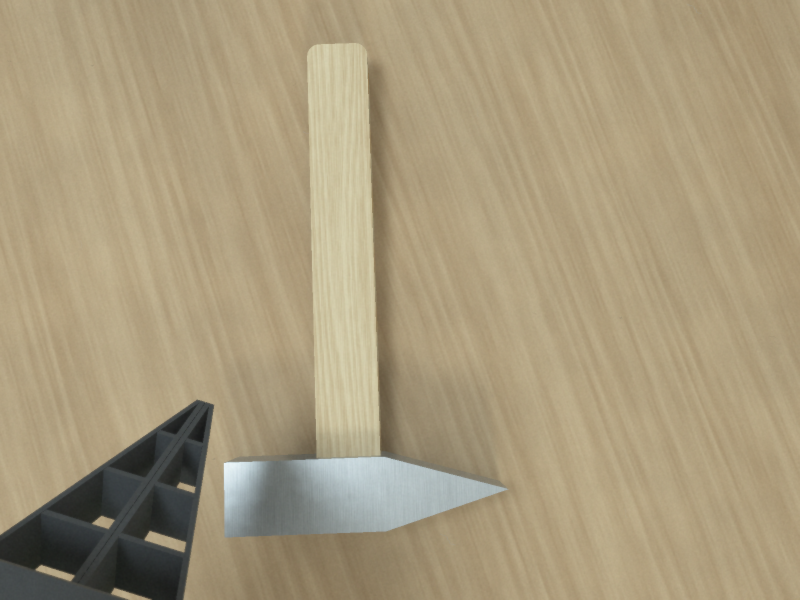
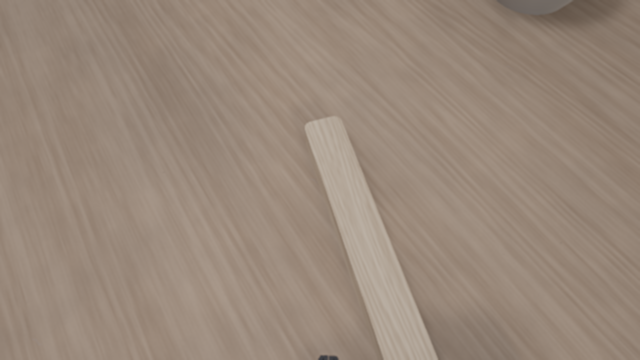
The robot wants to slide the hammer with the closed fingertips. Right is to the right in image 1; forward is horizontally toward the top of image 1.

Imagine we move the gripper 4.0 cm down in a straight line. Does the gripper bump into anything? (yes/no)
no
